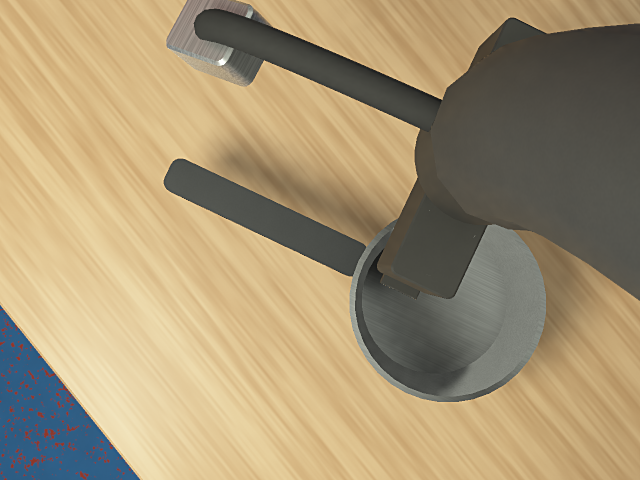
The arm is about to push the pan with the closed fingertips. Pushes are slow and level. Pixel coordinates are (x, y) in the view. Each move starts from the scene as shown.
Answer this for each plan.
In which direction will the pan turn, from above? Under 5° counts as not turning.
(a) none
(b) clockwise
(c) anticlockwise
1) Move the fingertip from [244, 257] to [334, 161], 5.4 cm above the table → b
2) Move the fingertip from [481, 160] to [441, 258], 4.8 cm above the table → a
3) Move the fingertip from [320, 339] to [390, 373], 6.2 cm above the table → c
